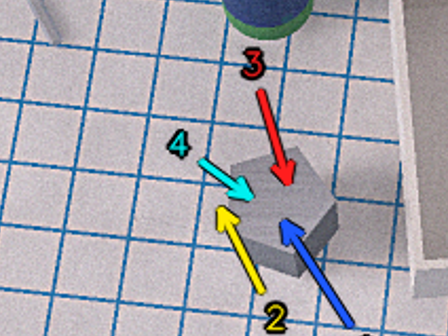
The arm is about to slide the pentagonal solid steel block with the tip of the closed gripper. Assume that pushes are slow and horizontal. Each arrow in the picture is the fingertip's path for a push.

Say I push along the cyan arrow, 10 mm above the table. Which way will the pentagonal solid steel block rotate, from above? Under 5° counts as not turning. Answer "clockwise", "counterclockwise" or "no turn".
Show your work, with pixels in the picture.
The push goes from (202, 162) to (248, 196).
In the picture, it goes mostly right.
The center of mass is at (280, 213). Projected to the push's height, it's at (282, 221).
The push's line passes through the center of mass.
Pushing right, through the center of mass, slides it with almost no turn.
Answer: no turn
